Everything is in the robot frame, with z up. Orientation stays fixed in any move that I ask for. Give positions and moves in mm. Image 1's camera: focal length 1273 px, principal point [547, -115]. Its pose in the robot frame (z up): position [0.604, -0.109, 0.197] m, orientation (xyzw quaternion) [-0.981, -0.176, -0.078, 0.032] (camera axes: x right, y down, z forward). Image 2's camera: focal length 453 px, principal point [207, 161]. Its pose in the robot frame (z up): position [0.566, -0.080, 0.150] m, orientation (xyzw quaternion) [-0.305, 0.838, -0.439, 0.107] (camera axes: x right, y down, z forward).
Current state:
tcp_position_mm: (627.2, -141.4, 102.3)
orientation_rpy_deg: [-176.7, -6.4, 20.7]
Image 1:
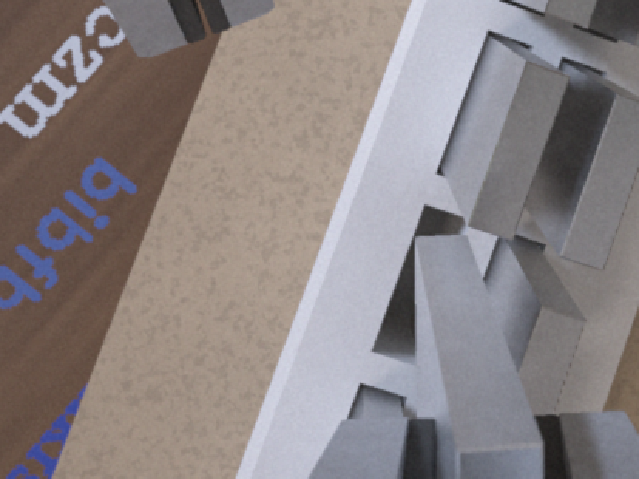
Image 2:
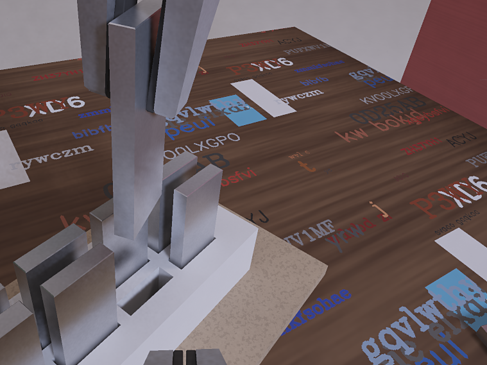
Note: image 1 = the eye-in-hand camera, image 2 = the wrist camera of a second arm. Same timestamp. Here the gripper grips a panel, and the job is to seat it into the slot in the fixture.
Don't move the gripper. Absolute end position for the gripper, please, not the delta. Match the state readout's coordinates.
(627.2, -141.4, 102.3)

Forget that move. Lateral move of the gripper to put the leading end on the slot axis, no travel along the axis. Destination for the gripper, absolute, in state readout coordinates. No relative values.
(630.0, -147.1, 102.3)
